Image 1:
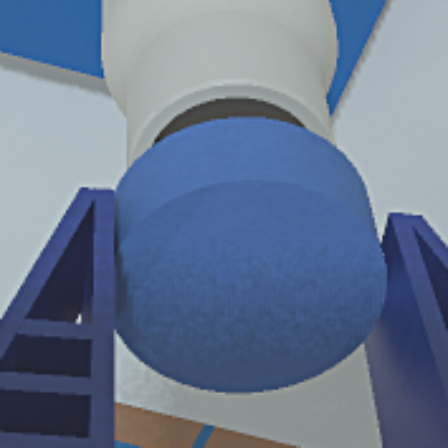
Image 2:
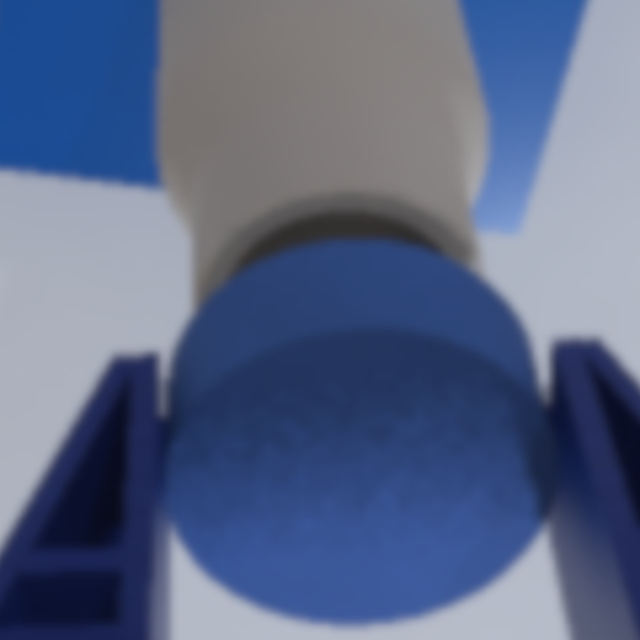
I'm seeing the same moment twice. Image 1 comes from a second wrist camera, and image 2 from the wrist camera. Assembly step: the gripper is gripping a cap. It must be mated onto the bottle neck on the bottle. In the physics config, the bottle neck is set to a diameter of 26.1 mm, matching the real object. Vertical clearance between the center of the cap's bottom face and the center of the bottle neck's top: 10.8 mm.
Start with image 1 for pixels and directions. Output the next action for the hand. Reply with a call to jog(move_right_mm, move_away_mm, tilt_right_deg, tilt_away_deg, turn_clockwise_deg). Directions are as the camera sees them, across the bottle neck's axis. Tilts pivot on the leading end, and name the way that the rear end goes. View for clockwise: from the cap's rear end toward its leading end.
jog(0.0, 0.0, 0, 0, 0)
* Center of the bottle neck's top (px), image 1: (232, 169)
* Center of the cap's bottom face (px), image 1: (238, 224)
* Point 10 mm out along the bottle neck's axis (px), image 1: (238, 220)
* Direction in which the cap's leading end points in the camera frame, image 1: [-0.01, -0.55, 0.84]
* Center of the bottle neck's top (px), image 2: (341, 311)
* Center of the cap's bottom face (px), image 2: (350, 389)
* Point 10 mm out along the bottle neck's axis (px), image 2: (349, 383)
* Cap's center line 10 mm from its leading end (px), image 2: (359, 469)
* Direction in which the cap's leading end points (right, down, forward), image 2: [-0.01, -0.55, 0.84]
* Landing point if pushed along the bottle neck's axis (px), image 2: (341, 311)
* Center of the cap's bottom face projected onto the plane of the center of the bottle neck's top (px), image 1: (232, 169)
